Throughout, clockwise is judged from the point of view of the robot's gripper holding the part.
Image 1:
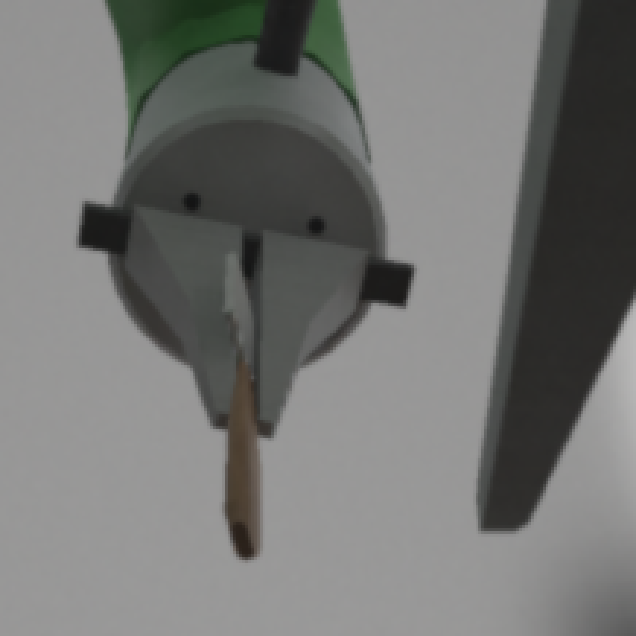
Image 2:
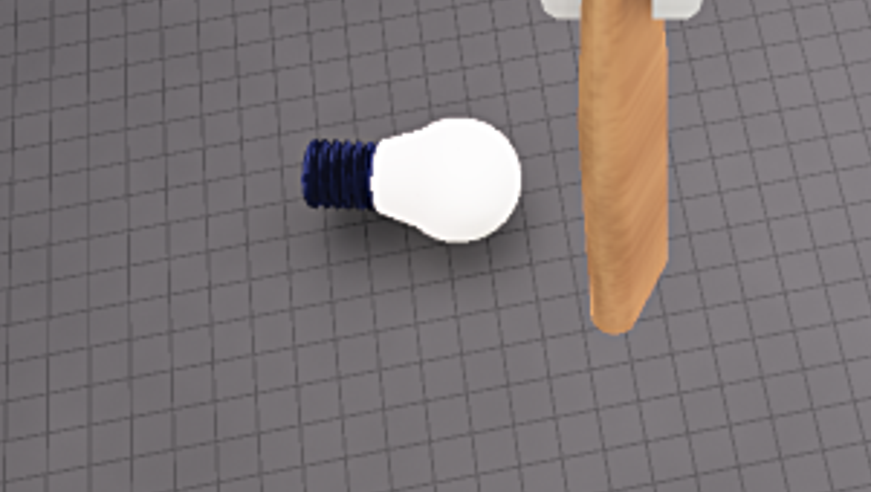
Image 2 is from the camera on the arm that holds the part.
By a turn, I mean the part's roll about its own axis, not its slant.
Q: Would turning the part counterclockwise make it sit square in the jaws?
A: yes
